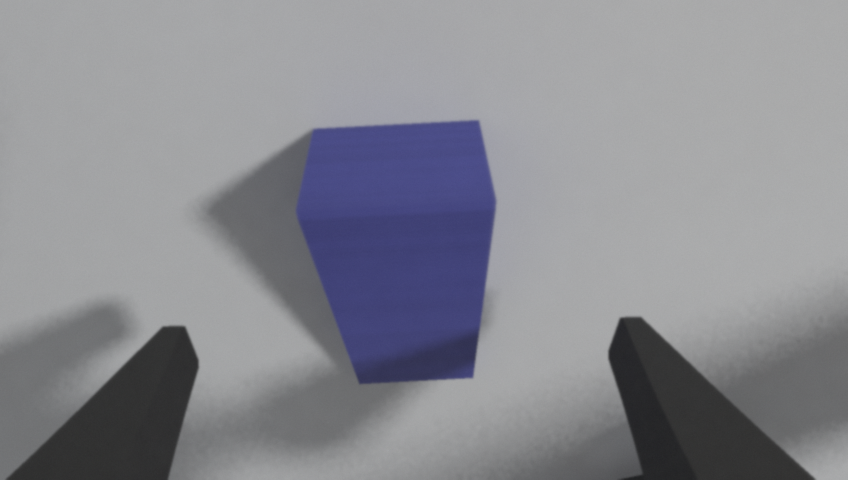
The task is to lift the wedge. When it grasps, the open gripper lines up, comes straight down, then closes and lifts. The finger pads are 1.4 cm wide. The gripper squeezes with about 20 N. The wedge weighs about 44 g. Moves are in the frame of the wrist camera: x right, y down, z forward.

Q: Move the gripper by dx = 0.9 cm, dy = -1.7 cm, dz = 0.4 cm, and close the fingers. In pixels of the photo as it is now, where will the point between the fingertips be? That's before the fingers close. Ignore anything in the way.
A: [443, 262]

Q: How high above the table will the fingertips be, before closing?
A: 1.3 cm

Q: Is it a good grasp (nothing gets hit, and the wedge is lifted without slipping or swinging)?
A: Yes.

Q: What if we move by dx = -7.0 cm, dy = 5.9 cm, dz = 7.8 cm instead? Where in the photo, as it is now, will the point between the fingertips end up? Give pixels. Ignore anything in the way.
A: [215, 468]
